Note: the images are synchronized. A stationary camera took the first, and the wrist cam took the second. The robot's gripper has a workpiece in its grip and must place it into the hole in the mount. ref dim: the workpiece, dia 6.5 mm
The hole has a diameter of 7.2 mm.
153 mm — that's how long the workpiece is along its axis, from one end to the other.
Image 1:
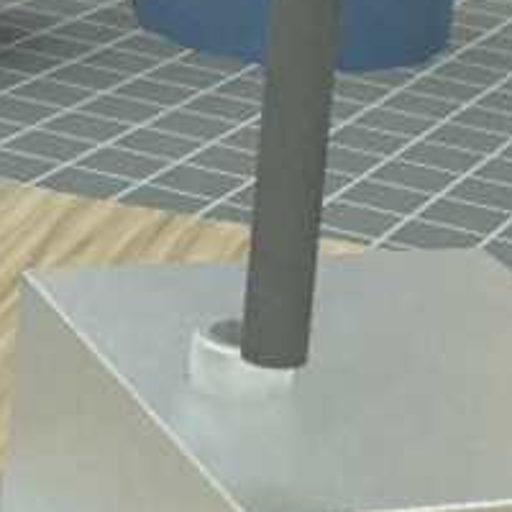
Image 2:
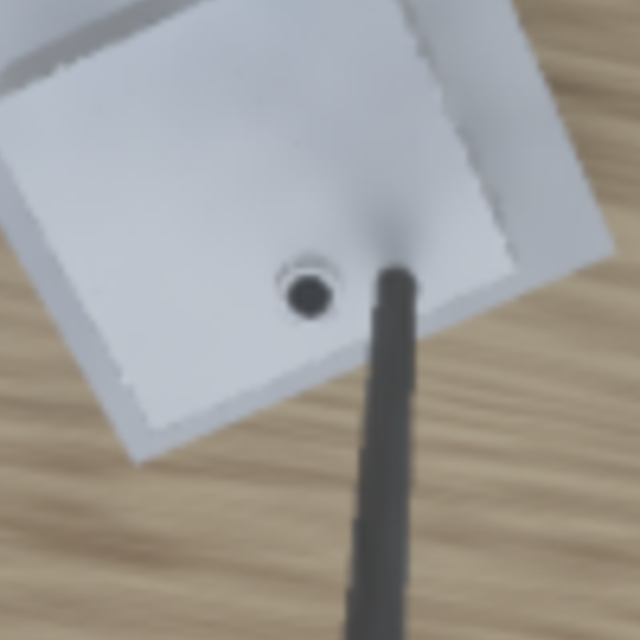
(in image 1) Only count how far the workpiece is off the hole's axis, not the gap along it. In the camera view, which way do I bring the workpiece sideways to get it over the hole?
To the left

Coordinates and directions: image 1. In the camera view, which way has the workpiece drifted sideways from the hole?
To the right

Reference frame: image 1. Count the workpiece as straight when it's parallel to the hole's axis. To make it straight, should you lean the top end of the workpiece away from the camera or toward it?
toward

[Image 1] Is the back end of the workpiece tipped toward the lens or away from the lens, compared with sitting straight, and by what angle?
Away from the lens, 2.4°

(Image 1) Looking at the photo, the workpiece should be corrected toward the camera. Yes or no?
No

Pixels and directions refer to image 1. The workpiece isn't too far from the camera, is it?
No, it isn't.

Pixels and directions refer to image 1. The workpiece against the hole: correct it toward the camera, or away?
away
